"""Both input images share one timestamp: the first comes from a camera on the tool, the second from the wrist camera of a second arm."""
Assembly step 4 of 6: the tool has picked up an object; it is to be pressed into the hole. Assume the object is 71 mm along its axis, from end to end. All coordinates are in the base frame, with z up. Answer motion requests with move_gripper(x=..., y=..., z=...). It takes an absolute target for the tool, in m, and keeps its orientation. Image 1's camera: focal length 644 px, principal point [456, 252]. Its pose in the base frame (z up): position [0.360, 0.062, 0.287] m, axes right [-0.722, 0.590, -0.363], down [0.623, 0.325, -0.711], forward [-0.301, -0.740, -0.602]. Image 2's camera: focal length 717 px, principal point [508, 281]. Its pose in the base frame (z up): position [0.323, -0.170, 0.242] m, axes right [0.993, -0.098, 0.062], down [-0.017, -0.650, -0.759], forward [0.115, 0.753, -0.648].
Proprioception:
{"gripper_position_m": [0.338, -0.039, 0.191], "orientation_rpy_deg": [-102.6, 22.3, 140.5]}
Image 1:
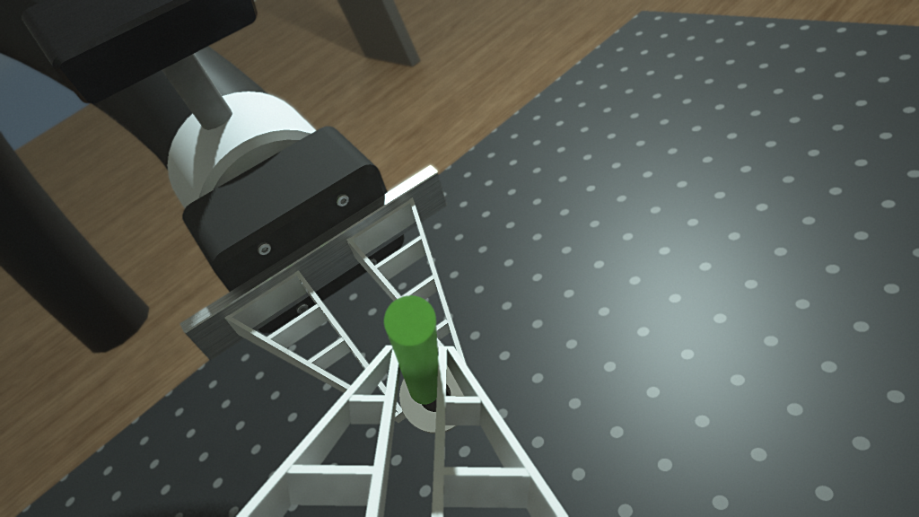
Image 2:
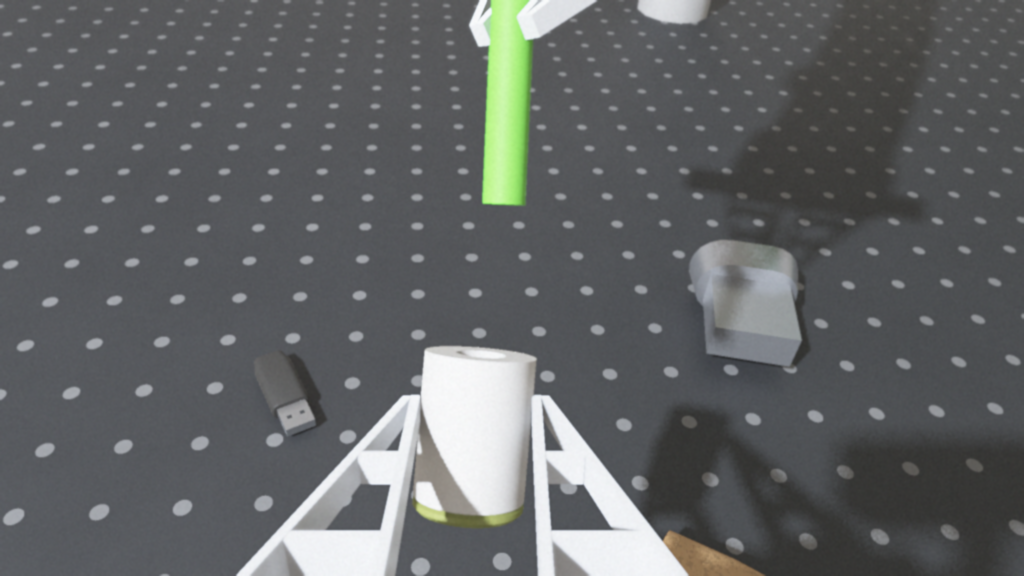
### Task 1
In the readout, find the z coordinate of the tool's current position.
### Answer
0.191
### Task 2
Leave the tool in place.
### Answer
move_gripper(x=0.338, y=-0.039, z=0.191)
